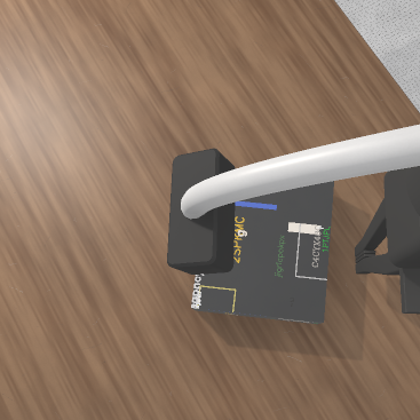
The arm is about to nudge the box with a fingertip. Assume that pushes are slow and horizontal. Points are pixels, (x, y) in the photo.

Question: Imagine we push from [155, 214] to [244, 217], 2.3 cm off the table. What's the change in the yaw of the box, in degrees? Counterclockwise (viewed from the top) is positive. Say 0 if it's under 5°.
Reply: -8
